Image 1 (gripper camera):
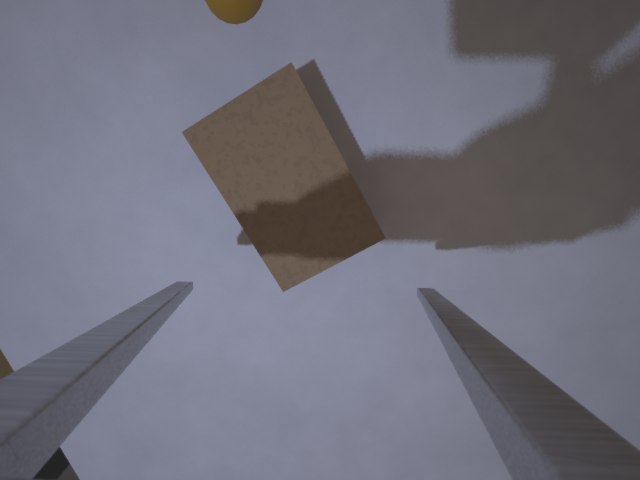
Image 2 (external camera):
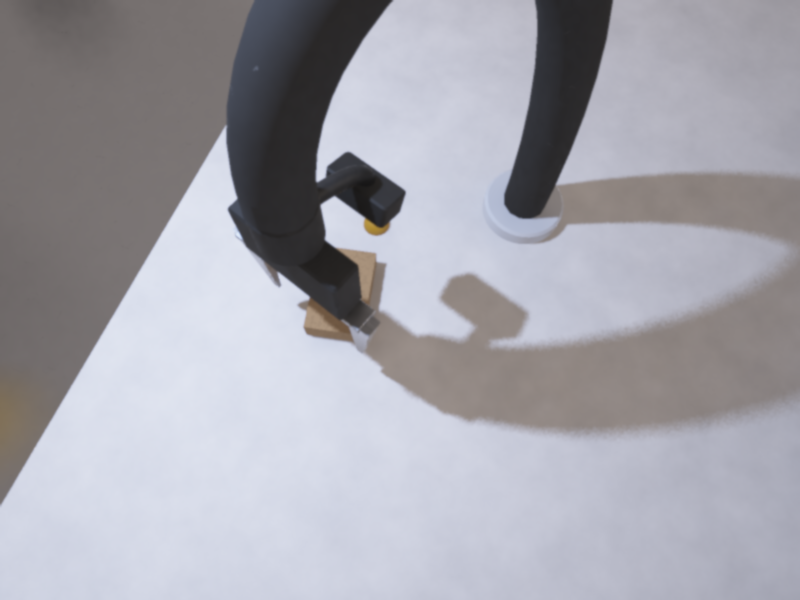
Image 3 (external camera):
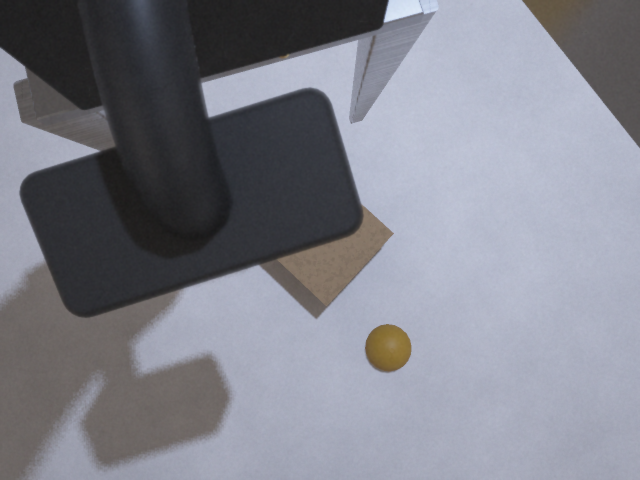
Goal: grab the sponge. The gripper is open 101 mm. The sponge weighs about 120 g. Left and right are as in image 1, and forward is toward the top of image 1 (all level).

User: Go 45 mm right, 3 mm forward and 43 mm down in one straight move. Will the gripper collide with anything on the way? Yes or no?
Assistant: Yes
